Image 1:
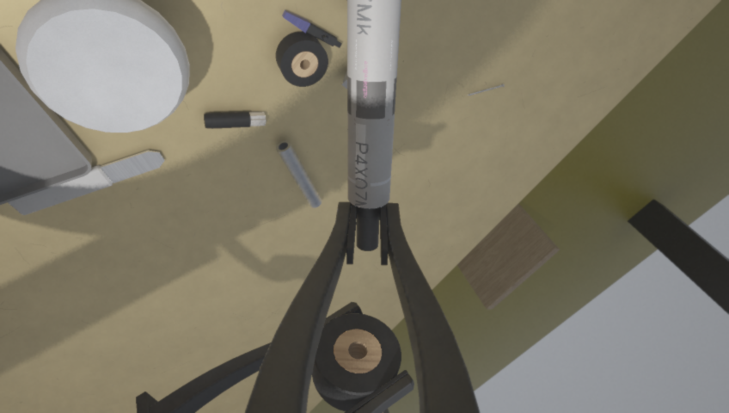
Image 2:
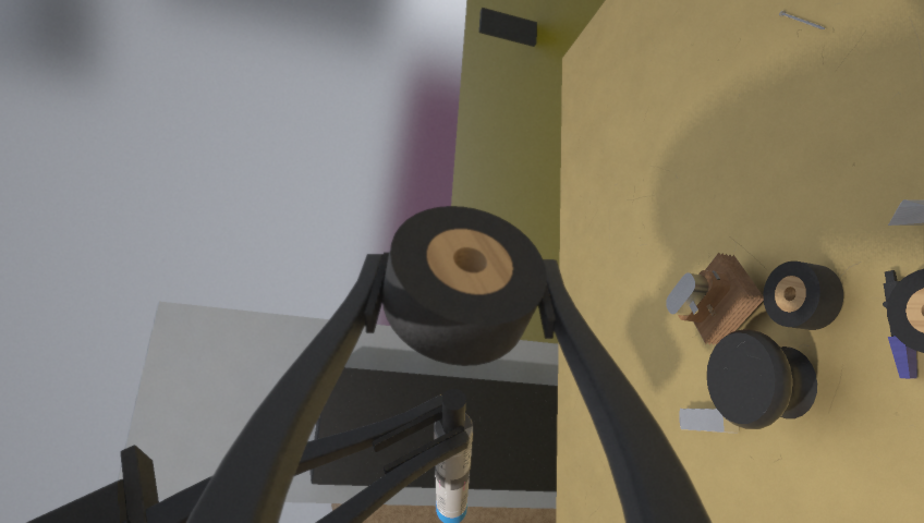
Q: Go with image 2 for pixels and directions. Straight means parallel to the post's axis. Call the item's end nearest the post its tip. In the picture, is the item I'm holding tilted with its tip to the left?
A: Yes
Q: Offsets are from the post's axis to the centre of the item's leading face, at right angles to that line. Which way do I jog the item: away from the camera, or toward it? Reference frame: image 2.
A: away
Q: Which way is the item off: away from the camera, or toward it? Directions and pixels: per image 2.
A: toward
